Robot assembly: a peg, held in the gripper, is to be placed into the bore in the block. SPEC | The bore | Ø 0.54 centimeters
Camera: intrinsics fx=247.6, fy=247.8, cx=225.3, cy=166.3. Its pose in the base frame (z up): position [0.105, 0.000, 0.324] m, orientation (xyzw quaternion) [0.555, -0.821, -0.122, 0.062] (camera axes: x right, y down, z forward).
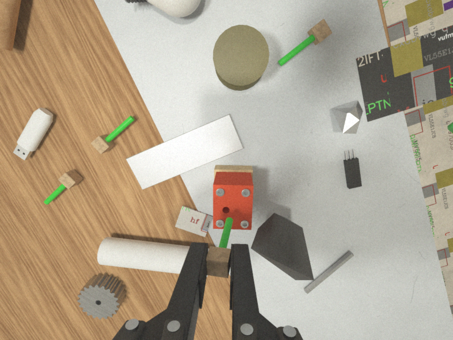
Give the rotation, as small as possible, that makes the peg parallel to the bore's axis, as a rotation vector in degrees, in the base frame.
[12, 8, 0]
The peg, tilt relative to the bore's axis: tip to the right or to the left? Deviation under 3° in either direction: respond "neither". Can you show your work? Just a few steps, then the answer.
Tip at (229, 220)
30 mm back along its center line: (221, 252)
If it were straight, that would be at (228, 244)
The difference has a component of 6.8 px to the left
At about 1.68 px/mm, that's 6.8 / 1.68 = 4.0 mm
Its tail end leans asin(4.0 / 30) = 8° that way, so its tip points to the right
Final answer: right
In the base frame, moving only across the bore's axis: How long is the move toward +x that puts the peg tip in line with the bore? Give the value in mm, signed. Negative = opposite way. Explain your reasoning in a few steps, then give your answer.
Move to the right ≈ -3.0 mm, along [-0.42, -0.91, 0.00]
Move further from the camera ≈ 0.0 mm, along [-0.91, 0.42, 0.00]
x: -3.0 × -0.42 + 0.0 × -0.91 = 1.3 mm
Final answer: 1.3
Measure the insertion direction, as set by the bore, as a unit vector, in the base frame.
[0.00, 0.00, -1.00]
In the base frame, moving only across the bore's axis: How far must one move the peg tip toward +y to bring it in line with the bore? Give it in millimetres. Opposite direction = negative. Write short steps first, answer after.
Move to the right ≈ -3.0 mm, along [-0.42, -0.91, 0.00]
Move further from the camera ≈ 0.0 mm, along [-0.91, 0.42, 0.00]
y: -3.0 × -0.91 + 0.0 × 0.42 = 2.7 mm
Final answer: 2.7
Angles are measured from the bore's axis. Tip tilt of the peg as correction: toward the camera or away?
As correction, the tip should be tilted 12° away from the camera.
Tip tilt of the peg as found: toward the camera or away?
As found, the tip is tilted 12° toward the camera.
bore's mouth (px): (226, 210)
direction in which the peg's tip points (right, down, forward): [0.18, -0.46, 0.87]
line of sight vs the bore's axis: 26°
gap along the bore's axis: 15.4 mm
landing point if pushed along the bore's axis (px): (229, 210)
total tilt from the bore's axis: 15°
